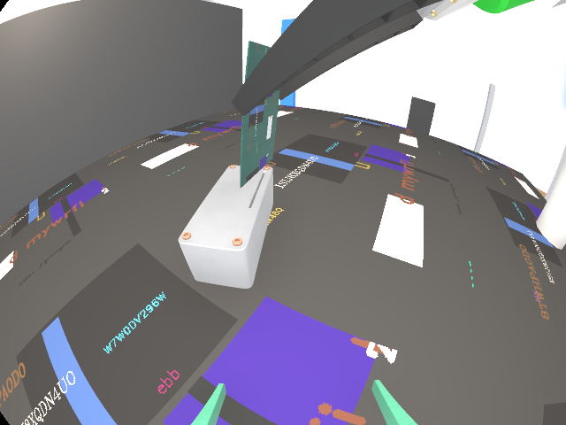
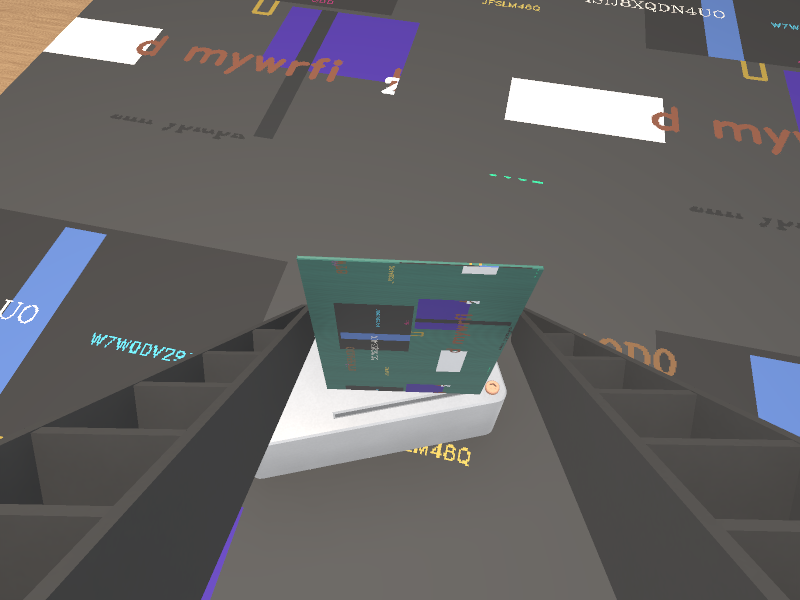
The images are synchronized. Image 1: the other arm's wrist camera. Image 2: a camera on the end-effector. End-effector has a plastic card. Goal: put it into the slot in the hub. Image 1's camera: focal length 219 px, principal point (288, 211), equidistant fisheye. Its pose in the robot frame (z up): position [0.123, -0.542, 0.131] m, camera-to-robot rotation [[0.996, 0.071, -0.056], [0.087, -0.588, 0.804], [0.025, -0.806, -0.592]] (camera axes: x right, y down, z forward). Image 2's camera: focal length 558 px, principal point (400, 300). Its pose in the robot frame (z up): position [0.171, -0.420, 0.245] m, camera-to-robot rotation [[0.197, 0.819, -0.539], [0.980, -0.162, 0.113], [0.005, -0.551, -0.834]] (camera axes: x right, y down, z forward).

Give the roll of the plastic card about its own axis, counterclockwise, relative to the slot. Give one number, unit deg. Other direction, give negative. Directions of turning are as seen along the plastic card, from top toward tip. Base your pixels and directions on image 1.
-12.7

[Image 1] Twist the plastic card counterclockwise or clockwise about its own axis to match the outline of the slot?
counterclockwise

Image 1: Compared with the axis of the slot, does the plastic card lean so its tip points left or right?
left

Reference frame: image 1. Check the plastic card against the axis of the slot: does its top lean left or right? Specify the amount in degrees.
right, 5.7 degrees

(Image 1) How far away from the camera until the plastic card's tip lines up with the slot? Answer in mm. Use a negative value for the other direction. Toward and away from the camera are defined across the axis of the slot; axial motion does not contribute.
1.9

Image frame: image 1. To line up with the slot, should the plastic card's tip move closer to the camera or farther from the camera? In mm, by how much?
farther, 1.9 mm
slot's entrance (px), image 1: (257, 186)
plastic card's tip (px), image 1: (258, 171)
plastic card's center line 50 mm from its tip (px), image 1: (264, 101)
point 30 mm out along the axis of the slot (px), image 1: (256, 149)
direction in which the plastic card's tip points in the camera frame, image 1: [-0.12, 0.80, 0.58]
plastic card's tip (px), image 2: (403, 390)
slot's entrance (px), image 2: (406, 401)
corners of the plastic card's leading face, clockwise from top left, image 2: (331, 386), (475, 392), (475, 394), (331, 389)
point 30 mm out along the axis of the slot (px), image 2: (408, 365)
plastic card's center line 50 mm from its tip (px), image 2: (411, 331)
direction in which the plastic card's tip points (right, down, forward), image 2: [-0.04, 0.47, 0.88]
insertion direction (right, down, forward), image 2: [-0.01, 0.55, 0.83]
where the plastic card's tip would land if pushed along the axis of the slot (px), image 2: (403, 406)
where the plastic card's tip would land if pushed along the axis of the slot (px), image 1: (259, 188)

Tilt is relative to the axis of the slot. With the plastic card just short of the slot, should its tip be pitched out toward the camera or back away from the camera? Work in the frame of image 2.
Out toward the camera

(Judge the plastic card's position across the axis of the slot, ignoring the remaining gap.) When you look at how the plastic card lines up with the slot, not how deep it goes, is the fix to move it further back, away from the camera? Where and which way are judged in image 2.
Yes

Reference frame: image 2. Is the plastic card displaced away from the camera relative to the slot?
No
